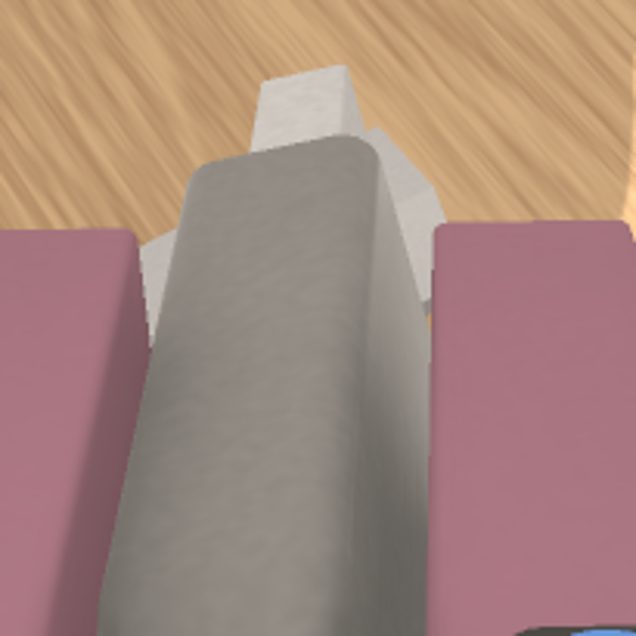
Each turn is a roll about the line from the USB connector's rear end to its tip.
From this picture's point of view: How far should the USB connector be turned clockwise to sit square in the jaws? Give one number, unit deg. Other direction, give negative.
12.2
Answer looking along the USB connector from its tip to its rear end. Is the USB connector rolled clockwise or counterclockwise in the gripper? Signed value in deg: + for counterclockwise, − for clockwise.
-12.2
